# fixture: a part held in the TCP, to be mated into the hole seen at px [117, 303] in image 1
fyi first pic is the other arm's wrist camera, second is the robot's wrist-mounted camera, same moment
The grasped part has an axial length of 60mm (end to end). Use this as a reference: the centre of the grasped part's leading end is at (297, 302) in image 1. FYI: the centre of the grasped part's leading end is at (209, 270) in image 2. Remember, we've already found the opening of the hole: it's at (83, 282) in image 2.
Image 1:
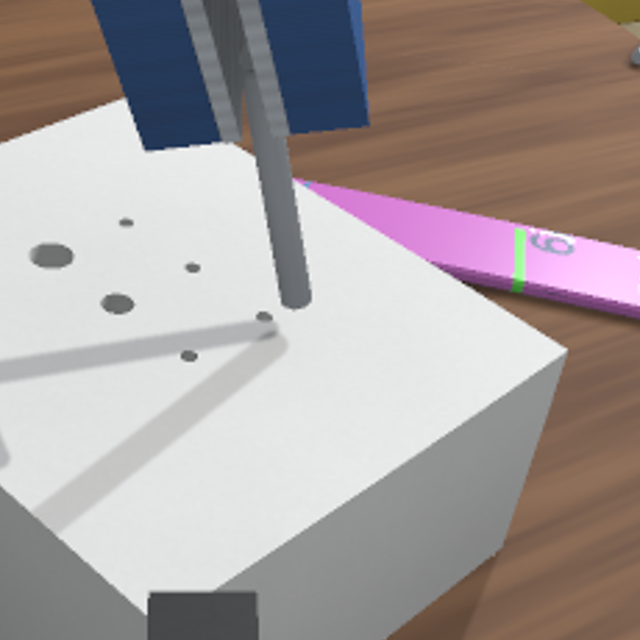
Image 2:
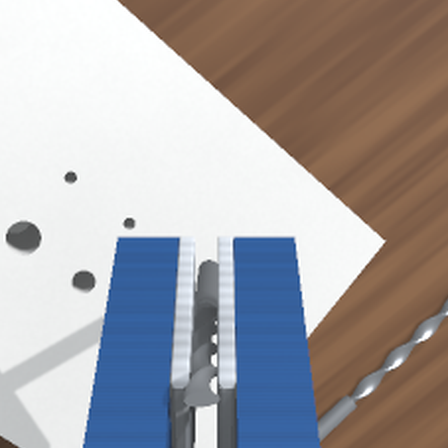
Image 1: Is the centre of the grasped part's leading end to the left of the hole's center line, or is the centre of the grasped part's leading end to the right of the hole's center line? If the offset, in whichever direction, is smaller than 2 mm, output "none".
Right
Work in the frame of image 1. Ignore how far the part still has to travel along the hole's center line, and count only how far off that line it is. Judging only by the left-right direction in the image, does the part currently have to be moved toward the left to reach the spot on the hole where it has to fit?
Yes
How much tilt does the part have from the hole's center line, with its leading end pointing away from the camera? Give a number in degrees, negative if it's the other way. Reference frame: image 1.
-4
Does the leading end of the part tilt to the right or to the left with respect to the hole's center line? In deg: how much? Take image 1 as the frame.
Right, 16°
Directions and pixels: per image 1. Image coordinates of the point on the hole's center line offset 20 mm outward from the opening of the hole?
(129, 140)
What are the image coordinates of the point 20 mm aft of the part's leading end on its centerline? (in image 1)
(267, 132)
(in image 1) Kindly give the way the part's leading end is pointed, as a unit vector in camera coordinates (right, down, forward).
[0.19, 0.80, 0.57]
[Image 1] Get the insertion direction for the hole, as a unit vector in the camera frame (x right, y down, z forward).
[-0.08, 0.75, 0.65]
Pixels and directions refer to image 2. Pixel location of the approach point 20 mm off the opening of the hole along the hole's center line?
(106, 321)
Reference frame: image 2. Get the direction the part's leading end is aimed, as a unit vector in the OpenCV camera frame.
[0.00, -0.25, 0.97]
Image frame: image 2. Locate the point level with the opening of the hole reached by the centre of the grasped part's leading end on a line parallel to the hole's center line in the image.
(204, 266)
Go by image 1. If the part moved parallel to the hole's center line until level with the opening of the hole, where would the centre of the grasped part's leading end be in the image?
(293, 321)
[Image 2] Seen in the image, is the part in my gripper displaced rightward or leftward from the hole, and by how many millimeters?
Rightward, 18.8 mm
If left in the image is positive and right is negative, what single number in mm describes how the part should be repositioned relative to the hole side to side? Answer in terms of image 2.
+18.8 mm
